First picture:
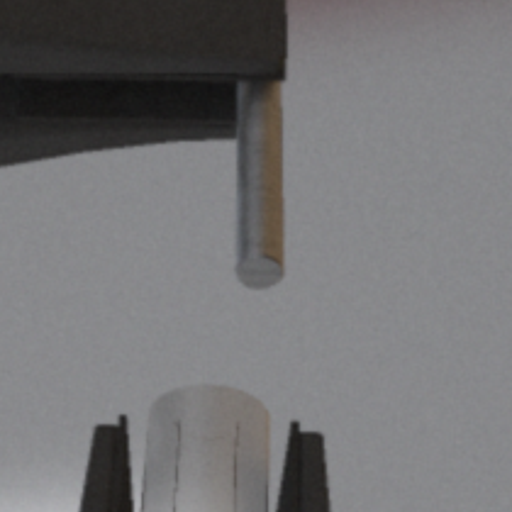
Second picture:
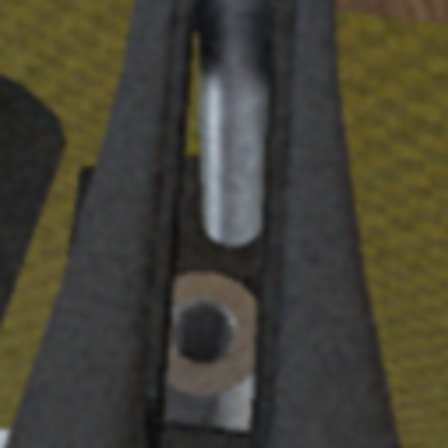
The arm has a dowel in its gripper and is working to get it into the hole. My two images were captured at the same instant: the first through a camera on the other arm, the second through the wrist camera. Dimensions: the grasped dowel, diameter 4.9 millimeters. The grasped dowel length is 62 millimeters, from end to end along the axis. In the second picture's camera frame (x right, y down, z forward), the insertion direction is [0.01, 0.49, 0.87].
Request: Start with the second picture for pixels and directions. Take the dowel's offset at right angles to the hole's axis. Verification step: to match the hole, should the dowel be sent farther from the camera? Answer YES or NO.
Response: NO
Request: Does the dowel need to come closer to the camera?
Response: Yes.
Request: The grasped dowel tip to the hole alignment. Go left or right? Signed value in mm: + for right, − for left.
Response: -1.2
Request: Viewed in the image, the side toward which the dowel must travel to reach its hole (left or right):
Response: Left
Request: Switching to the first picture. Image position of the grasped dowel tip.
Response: (259, 274)
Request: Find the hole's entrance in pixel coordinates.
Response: (208, 419)
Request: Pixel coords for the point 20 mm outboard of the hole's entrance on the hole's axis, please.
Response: (215, 256)
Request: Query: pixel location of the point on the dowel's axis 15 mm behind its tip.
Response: (259, 169)
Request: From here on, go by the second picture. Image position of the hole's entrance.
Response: (203, 332)
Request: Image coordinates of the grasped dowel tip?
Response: (232, 218)
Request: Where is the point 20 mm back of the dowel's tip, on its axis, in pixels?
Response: (233, 112)
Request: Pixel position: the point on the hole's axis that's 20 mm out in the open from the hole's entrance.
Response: (213, 251)
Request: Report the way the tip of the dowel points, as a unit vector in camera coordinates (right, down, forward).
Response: [0.06, 0.49, 0.87]
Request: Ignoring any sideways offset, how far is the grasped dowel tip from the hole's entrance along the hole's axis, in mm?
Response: 16.6 mm
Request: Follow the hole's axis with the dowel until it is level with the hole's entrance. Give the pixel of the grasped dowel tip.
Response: (222, 288)
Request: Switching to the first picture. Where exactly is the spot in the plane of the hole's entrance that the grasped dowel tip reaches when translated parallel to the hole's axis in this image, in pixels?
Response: (256, 413)
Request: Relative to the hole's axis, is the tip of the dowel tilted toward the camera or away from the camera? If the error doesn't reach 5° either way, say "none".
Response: none
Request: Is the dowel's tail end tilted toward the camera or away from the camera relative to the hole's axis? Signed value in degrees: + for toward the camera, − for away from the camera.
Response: -3
